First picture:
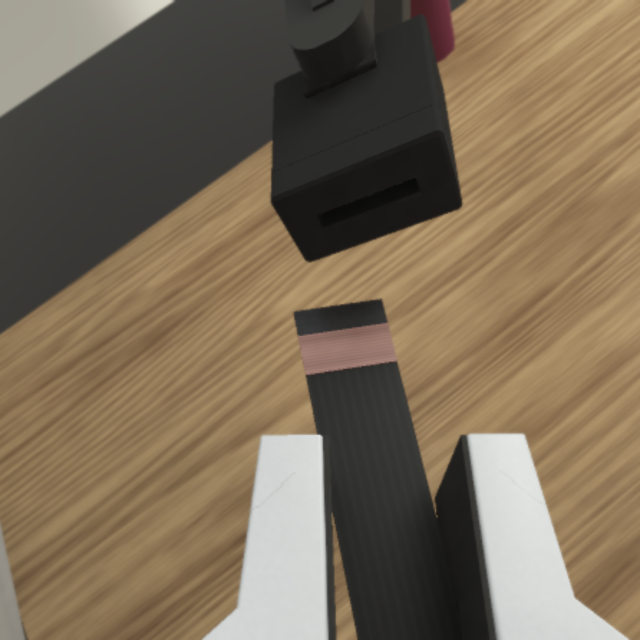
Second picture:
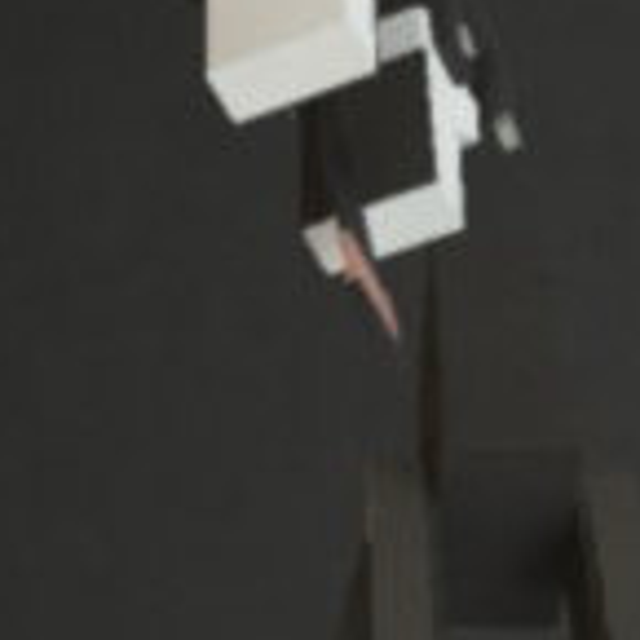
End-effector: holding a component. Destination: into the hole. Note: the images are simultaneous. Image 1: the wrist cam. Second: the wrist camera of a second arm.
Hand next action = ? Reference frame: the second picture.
Tilt the component's back end 9° right and 7° to the far side, pivoting on its tip. Twist it 23° counterclockwise, as seen from its back end. Shift the component 9.3 mm right and 7.1 mm to the near side. Then push it straight in.
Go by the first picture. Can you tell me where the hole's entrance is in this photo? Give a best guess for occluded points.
(367, 205)
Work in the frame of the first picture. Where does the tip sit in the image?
(337, 307)
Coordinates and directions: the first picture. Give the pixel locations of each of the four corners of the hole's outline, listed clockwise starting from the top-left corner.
(316, 217), (415, 179), (420, 193), (323, 229)
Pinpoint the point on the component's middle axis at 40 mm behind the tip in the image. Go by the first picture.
(401, 589)
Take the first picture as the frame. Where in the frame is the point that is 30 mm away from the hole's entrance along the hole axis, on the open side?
(381, 402)
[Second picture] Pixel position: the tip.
(383, 346)
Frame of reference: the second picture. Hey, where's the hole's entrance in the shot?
(482, 332)
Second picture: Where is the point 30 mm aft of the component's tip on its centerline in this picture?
(330, 132)
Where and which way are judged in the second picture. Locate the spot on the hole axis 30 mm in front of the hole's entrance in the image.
(462, 129)
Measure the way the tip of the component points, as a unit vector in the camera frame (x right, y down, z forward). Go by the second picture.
[0.17, 0.67, -0.72]
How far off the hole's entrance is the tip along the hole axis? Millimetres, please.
6.2 mm
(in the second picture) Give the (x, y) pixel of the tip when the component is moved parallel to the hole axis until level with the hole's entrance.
(385, 393)
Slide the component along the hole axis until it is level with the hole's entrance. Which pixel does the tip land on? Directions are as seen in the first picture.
(336, 274)
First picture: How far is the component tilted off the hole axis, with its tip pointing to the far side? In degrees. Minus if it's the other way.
-7
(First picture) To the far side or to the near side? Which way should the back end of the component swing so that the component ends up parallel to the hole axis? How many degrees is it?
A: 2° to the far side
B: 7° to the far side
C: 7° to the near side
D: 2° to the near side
C
